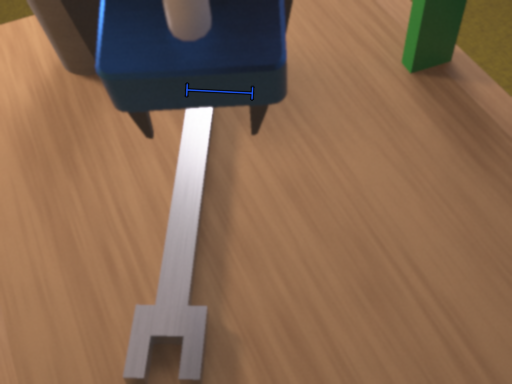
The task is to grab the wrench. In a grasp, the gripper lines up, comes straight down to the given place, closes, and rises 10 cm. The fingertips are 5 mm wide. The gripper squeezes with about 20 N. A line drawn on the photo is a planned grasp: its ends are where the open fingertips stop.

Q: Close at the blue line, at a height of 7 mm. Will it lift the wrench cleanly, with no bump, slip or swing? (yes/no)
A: no
